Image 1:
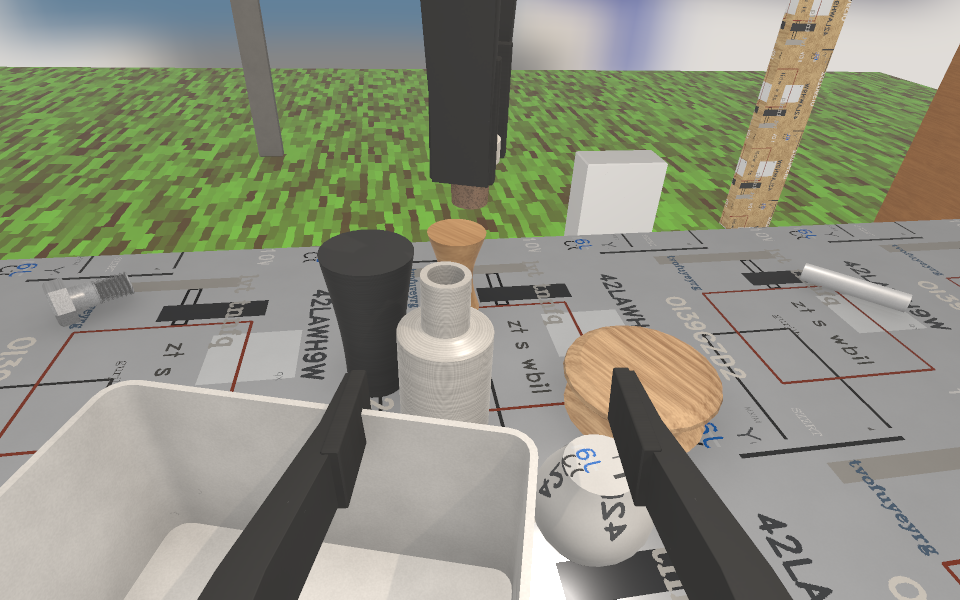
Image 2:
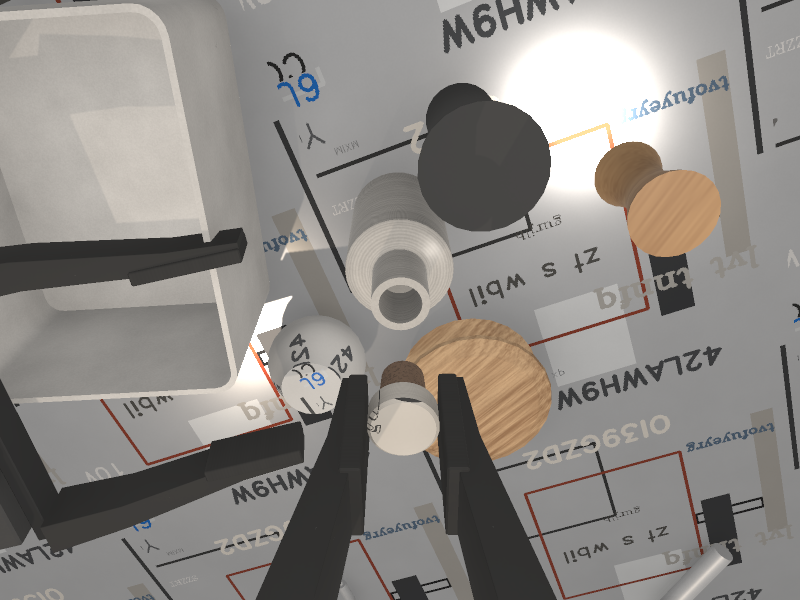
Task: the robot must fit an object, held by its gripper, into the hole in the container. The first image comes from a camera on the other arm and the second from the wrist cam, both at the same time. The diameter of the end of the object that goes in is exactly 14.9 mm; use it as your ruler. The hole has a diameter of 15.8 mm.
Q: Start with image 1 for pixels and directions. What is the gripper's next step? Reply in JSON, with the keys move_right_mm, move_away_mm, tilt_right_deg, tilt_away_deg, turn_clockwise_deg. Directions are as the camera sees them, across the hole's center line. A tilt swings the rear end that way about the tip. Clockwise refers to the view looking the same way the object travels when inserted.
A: {"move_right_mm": -8.8, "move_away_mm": 1.7, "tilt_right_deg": 0, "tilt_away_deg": 1, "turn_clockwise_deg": 0}
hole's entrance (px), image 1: (445, 274)
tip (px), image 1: (469, 201)
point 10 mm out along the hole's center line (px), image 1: (446, 253)
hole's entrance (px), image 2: (400, 304)
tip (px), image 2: (402, 378)
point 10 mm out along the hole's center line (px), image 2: (400, 317)
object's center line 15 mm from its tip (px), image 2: (403, 407)
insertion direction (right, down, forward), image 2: [0.00, -0.45, 0.89]
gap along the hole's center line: 34 mm
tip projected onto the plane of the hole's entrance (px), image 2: (401, 326)
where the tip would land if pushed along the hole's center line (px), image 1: (467, 277)
